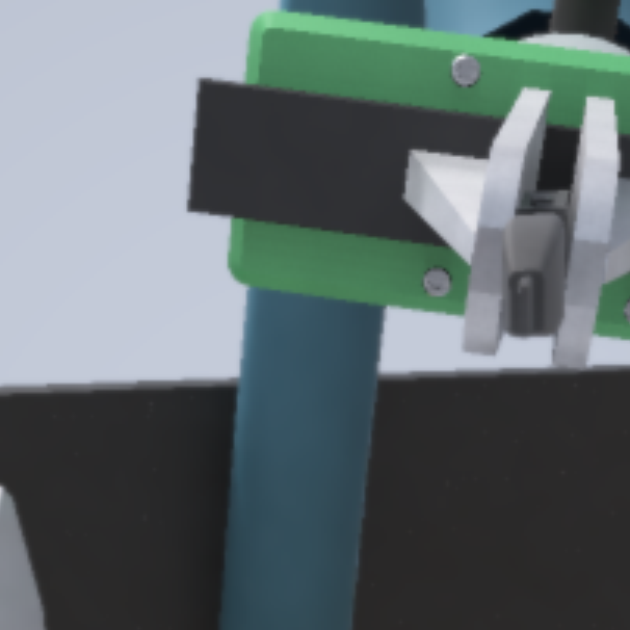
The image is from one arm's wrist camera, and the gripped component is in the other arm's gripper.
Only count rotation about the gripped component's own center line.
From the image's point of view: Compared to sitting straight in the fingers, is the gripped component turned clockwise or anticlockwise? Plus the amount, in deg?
anticlockwise, 10°

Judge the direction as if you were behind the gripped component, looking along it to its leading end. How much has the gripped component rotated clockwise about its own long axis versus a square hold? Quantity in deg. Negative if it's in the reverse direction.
+10
